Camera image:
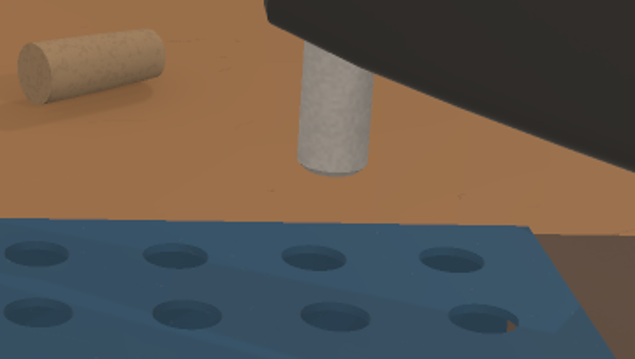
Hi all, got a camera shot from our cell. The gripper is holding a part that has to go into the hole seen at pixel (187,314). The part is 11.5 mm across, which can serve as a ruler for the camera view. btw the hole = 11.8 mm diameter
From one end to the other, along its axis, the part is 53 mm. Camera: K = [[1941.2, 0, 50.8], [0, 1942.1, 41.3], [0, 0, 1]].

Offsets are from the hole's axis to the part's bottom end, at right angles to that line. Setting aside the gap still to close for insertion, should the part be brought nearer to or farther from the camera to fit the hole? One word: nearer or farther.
nearer
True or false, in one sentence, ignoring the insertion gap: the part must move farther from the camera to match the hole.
False, it must not move farther from the camera.
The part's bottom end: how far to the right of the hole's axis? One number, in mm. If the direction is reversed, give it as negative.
+22.4
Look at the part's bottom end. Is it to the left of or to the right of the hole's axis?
right
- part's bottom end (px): (331, 167)
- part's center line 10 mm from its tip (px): (335, 109)
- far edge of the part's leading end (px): (331, 157)
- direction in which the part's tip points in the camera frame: [-0.02, 0.96, 0.29]
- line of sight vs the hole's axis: 65°
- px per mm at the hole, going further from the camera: 2.5
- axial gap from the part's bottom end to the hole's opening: 25.7 mm
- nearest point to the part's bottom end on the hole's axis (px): (193, 170)
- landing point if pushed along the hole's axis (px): (321, 310)
